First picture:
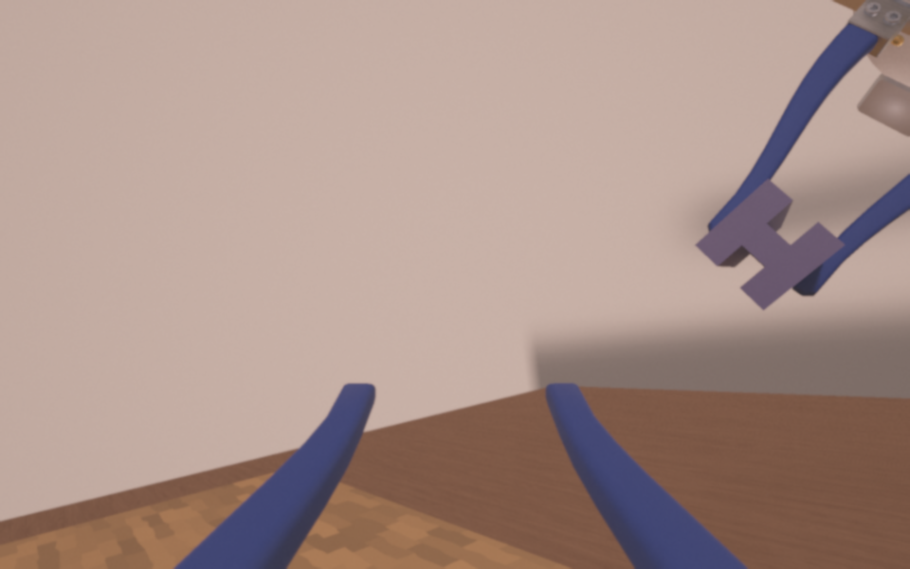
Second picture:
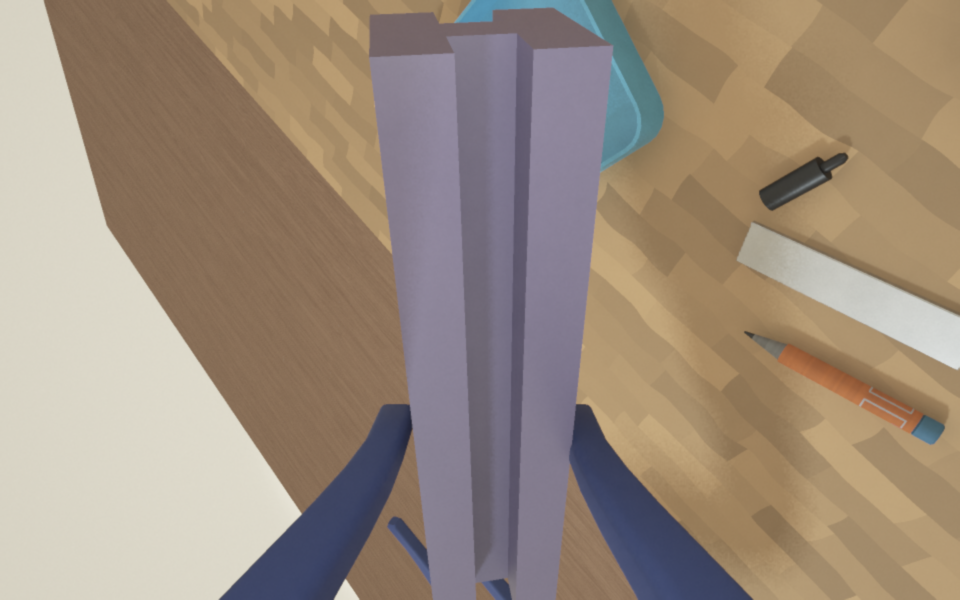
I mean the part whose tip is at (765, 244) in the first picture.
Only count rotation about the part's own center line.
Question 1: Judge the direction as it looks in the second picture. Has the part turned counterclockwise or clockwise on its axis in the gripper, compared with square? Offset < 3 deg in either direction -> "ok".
counterclockwise
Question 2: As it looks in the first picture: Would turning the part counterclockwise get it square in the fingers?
yes
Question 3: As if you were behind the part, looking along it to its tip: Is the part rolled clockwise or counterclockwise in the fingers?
counterclockwise
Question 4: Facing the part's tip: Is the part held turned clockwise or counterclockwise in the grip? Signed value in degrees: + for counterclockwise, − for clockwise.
-9
